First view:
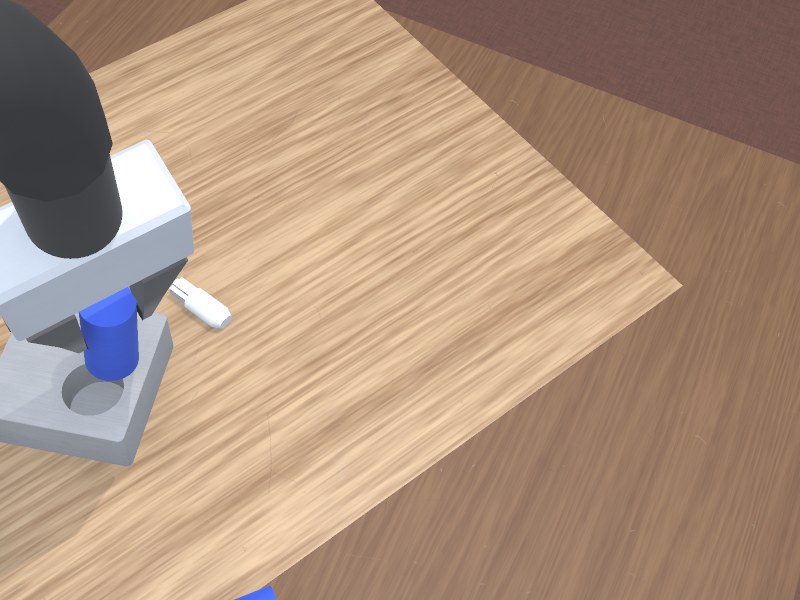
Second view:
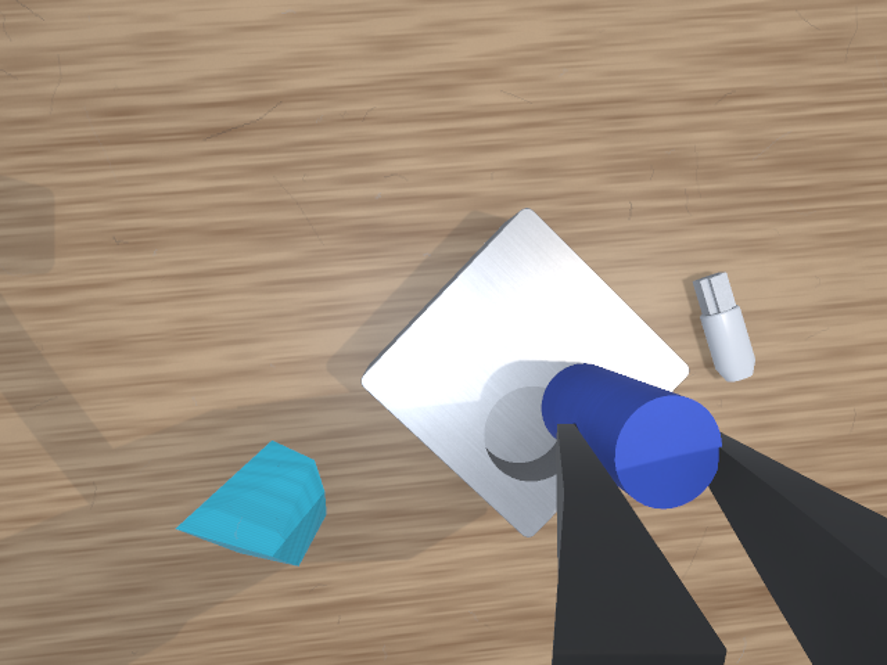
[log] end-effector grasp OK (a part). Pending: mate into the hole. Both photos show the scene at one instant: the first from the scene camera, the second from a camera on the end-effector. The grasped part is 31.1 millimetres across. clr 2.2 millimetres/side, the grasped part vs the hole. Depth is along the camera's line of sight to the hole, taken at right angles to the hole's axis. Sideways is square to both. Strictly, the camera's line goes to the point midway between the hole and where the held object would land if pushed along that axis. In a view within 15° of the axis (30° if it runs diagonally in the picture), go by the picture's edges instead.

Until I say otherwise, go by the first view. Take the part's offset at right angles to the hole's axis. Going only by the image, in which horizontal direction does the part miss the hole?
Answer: Rightward
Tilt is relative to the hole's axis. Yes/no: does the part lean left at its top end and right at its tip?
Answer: no
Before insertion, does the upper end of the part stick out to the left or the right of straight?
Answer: right
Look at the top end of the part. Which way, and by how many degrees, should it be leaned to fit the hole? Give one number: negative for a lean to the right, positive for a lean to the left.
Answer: +7°
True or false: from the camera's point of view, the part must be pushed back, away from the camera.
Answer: False
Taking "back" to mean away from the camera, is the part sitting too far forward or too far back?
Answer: too far back
